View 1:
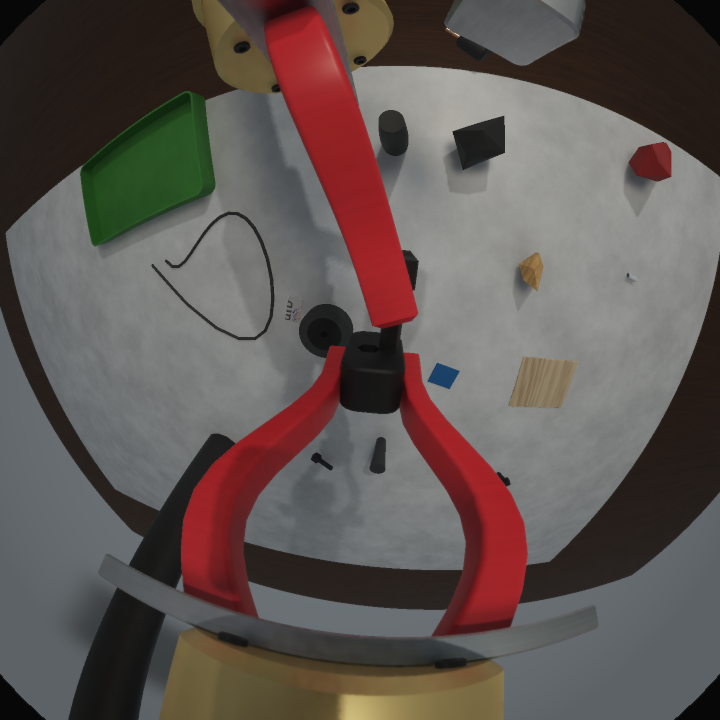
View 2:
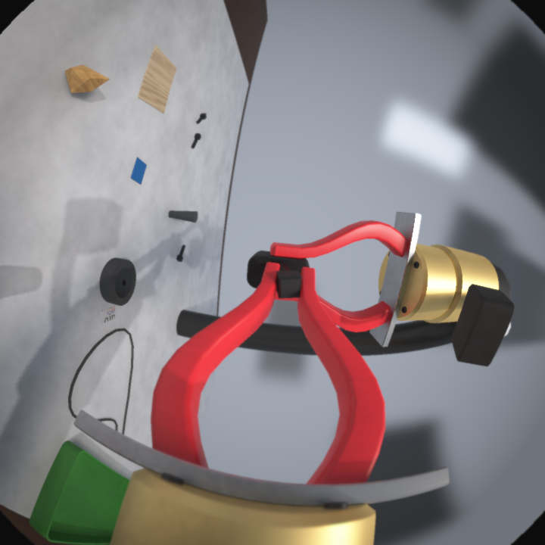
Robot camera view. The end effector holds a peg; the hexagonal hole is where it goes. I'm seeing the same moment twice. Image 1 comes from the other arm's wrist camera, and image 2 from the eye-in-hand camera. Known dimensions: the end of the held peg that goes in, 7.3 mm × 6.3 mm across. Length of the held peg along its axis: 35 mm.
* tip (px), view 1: (388, 349)
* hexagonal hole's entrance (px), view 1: (368, 348)
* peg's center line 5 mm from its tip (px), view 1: (390, 337)
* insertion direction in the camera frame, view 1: [-0.07, 0.91, 0.41]
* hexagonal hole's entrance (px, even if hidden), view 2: (279, 278)
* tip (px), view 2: (281, 267)
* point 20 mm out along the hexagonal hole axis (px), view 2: (276, 290)
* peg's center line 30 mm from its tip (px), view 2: (288, 284)
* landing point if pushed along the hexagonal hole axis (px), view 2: (282, 267)
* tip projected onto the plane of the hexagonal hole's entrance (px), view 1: (388, 351)
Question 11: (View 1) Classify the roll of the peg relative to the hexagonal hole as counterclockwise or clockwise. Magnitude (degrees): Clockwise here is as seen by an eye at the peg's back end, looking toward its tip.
counterclockwise, 7°
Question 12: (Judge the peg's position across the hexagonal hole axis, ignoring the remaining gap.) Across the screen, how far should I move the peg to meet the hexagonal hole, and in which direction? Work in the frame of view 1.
7.3 mm to the left
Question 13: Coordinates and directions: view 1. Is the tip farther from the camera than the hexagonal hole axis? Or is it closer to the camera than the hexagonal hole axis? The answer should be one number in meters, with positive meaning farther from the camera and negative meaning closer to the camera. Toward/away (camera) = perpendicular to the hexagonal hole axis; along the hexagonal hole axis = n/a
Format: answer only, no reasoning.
-0.0007
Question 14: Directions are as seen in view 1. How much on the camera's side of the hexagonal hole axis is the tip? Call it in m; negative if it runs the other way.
0.0007
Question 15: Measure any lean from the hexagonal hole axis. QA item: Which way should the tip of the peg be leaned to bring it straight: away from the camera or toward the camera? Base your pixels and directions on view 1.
The tip should be leaned 10° toward the camera.
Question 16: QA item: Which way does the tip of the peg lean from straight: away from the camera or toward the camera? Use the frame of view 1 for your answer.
The tip leans 10° away from the camera.
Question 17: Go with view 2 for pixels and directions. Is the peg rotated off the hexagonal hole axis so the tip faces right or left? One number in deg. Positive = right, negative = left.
-10
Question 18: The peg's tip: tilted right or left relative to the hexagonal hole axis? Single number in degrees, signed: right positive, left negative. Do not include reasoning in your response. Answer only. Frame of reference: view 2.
-10
